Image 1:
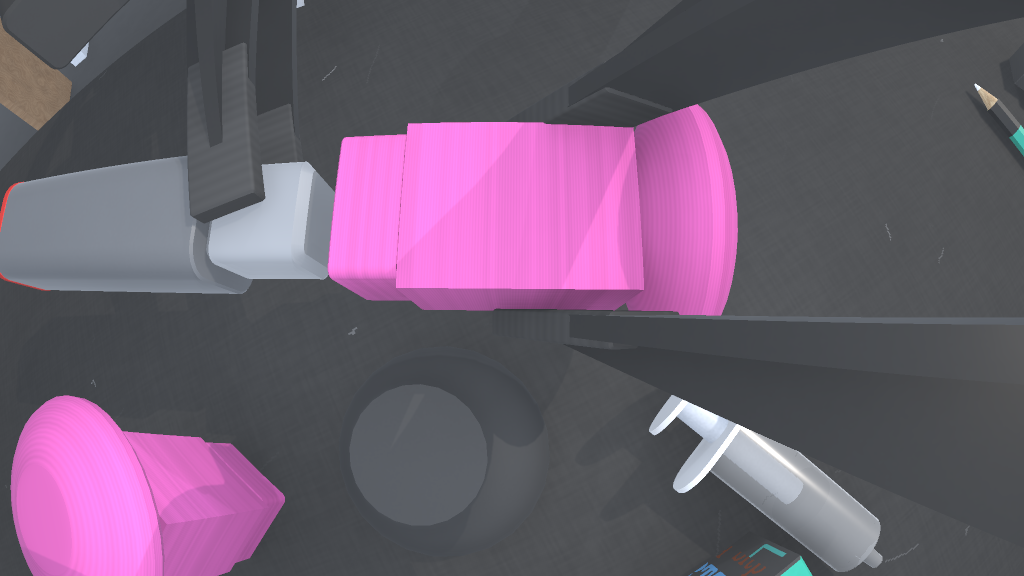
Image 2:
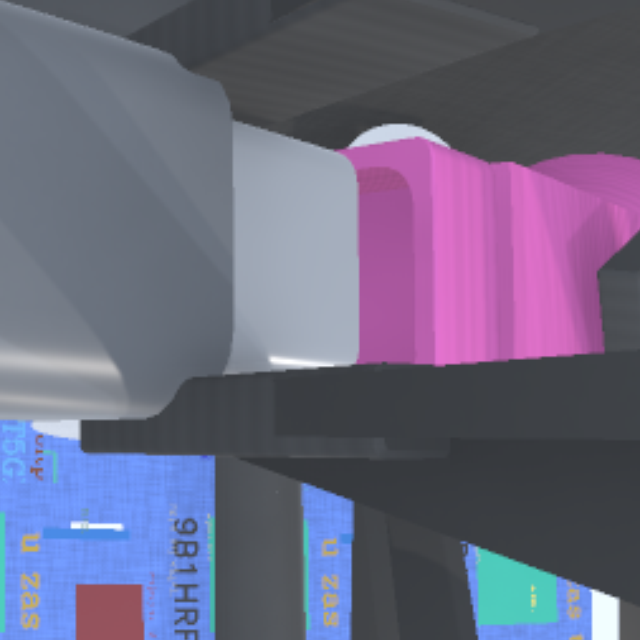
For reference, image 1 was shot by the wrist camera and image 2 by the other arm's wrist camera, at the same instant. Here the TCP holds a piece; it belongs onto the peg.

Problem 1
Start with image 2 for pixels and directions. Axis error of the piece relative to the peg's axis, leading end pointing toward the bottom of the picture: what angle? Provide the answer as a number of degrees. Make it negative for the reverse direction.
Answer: 0.0
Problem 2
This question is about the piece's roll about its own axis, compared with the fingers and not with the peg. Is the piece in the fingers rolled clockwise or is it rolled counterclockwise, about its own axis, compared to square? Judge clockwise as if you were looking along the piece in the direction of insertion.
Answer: Clockwise
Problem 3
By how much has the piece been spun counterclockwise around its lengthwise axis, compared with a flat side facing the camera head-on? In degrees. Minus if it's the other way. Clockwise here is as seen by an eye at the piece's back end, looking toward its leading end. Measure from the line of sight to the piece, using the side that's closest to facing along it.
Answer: -11.9
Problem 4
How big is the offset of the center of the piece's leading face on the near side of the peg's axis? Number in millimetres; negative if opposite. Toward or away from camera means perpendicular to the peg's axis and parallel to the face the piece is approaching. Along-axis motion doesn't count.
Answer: -1
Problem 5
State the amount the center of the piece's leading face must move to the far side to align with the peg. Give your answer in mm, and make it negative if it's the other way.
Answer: -1
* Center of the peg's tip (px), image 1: [323, 222]
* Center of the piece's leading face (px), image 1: [355, 224]
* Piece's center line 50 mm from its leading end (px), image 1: [591, 224]
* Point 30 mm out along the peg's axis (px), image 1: [458, 221]
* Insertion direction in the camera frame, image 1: [-1.00, -0.01, 0.00]
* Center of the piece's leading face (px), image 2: [316, 288]
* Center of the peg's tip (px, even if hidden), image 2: [277, 275]
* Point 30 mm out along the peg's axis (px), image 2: [431, 302]
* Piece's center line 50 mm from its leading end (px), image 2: [530, 325]
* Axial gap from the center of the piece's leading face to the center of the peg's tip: 8 mm
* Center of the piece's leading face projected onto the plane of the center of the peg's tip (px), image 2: [271, 280]
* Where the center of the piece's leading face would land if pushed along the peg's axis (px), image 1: [322, 225]
